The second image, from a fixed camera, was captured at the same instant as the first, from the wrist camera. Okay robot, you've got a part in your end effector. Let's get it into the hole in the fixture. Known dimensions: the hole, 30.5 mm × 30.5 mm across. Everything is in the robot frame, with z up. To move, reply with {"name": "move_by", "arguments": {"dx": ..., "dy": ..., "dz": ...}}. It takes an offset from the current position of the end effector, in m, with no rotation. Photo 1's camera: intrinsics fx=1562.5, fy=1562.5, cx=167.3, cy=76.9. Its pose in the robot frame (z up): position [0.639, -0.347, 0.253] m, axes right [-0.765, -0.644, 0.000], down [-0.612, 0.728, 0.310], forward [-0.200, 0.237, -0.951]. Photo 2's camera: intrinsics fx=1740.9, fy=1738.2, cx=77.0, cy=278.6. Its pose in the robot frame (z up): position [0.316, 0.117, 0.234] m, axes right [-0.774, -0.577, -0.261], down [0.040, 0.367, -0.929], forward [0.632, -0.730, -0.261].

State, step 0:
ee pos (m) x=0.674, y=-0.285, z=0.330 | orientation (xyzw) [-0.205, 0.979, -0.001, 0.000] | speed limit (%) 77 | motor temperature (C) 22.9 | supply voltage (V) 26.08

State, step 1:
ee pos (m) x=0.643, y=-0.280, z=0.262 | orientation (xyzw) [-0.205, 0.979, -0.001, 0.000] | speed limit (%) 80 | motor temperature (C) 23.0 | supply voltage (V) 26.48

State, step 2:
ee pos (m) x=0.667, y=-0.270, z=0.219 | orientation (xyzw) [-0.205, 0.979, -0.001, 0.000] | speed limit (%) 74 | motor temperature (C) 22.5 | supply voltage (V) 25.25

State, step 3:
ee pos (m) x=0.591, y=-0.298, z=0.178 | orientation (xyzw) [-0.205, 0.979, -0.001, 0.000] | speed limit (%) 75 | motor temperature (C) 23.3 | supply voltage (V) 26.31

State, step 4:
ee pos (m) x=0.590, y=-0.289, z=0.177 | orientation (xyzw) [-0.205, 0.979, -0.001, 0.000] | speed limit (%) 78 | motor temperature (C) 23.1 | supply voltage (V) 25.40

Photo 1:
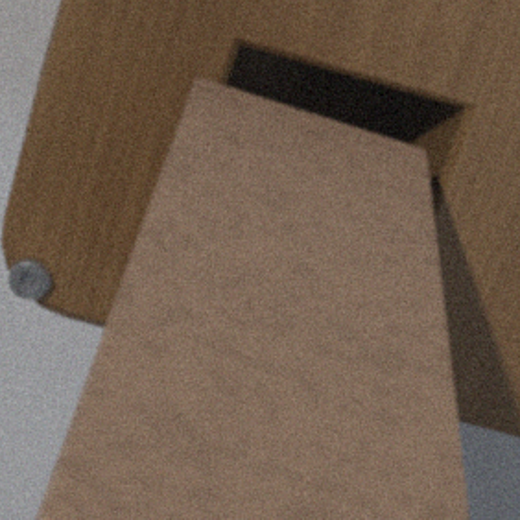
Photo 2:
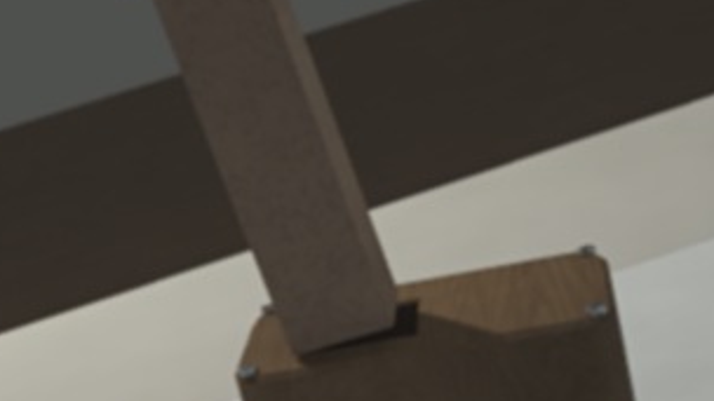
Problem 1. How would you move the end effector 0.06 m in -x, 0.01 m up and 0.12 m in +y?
{"name": "move_by", "arguments": {"dx": -0.060, "dy": 0.120, "dz": 0.010}}

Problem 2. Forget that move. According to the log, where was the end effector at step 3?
x=0.591, y=-0.298, z=0.178
